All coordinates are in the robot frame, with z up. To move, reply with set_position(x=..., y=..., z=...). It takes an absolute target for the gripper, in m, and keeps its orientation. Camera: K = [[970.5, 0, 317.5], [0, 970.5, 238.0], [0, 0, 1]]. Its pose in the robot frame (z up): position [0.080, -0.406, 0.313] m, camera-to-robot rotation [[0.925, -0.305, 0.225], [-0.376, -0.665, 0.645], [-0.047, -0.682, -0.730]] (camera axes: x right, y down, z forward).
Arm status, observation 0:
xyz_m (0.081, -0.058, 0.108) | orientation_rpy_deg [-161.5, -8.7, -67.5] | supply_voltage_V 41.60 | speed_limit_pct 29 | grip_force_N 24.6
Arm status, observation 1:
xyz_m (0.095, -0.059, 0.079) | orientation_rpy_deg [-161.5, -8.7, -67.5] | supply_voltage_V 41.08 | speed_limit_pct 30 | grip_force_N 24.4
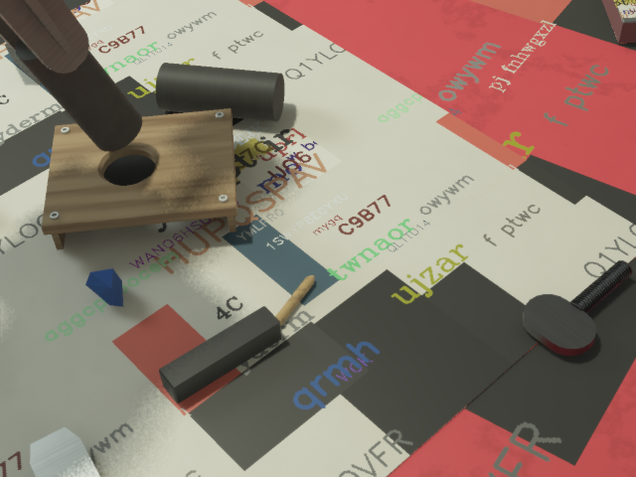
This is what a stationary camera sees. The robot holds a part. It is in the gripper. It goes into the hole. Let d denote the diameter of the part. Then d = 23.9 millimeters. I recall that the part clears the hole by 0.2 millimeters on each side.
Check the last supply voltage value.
41.08 V
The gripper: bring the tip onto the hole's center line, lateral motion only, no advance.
set_position(x=0.095, y=-0.066, z=0.079)
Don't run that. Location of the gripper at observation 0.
(0.081, -0.058, 0.108)
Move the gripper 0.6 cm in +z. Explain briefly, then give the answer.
Now at (0.095, -0.059, 0.079)
Move by (0.000, 0.000, 0.006)
x: 0.095 + 0.000 = 0.095
y: -0.059 + 0.000 = -0.059
z: 0.079 + 0.006 = 0.085
Answer: set_position(x=0.095, y=-0.059, z=0.085)
